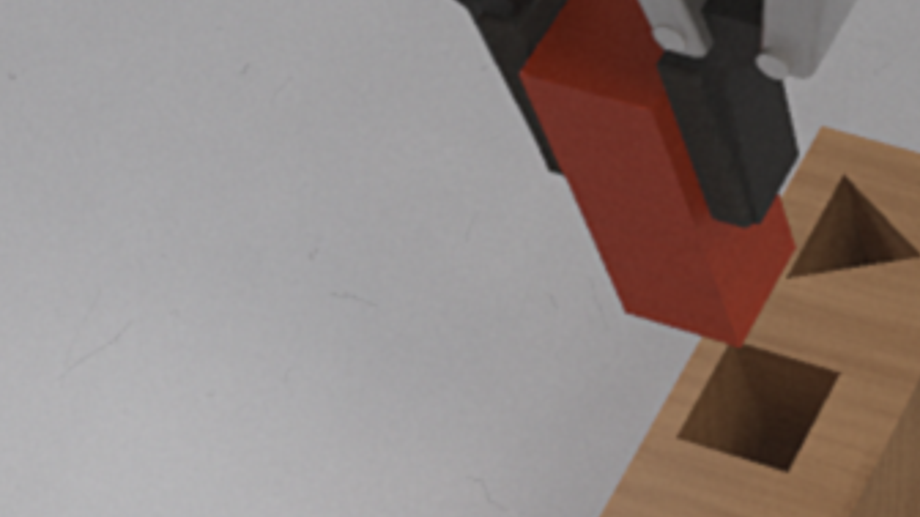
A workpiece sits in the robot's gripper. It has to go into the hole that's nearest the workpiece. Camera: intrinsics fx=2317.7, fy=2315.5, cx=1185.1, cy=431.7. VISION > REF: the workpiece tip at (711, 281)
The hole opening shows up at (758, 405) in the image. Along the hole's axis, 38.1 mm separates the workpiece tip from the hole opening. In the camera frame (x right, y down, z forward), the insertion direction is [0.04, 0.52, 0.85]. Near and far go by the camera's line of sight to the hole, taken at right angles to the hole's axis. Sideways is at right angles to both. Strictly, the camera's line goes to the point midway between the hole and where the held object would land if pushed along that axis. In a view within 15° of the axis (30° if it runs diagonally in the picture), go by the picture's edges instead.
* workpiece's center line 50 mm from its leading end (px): (635, 80)
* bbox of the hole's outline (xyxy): [675, 339, 841, 473]
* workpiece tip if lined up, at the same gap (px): (712, 280)
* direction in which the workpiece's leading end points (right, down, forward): [0.04, 0.52, 0.85]
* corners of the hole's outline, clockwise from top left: (730, 339), (841, 372), (788, 473), (675, 438)
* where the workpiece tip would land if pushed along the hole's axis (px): (758, 405)
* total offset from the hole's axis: 0 mm
